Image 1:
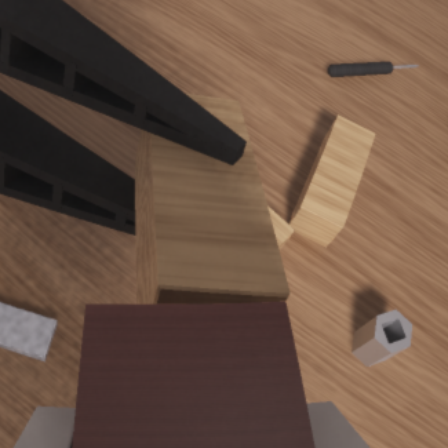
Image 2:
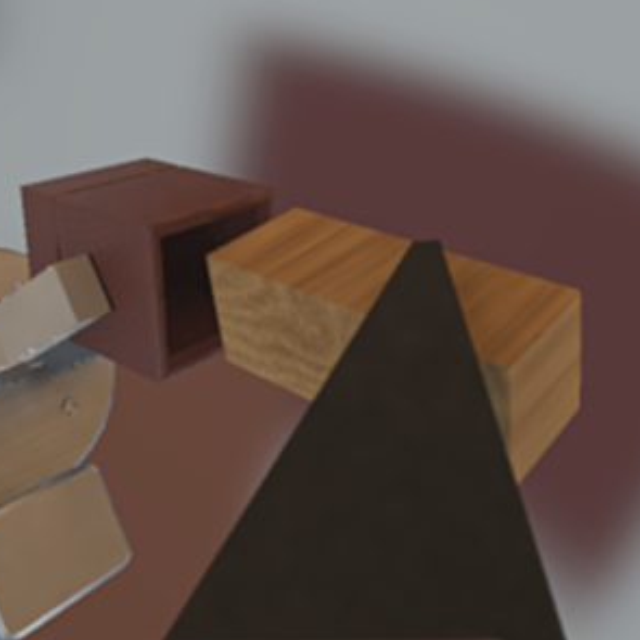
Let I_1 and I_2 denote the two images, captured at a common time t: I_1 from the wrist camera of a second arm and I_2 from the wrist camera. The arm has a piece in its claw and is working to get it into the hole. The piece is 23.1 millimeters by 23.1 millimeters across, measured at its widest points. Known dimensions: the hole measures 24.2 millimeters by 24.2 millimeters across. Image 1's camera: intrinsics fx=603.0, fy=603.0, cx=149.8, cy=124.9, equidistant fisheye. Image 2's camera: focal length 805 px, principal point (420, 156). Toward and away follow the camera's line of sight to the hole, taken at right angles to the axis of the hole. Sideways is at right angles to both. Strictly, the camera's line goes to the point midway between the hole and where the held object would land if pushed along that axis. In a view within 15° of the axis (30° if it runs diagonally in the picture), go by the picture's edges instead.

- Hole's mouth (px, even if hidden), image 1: (182, 359)
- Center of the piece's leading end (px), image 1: (210, 332)
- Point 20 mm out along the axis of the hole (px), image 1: (179, 277)
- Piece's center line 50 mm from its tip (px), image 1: (189, 164)
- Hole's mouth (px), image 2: (220, 280)
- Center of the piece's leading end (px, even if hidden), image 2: (260, 281)
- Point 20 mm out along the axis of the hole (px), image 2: (294, 306)
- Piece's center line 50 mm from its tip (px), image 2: (469, 360)
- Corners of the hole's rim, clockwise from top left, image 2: (166, 239), (263, 207), (267, 315), (174, 360)
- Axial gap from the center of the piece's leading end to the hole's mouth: 5.7 mm
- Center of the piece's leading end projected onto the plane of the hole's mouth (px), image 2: (240, 274)
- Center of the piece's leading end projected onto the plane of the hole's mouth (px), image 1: (212, 358)
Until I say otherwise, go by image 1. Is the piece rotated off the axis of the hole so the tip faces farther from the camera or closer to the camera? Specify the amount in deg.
Farther, 1°
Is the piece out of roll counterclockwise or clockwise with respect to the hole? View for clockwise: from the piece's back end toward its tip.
Counterclockwise
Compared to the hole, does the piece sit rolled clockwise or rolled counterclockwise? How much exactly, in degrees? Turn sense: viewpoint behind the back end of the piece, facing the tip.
Counterclockwise, 9°
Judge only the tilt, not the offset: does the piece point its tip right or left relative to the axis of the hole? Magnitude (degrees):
Right, 1°
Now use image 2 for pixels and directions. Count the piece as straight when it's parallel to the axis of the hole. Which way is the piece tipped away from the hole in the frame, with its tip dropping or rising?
rising
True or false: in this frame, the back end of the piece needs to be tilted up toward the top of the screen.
True
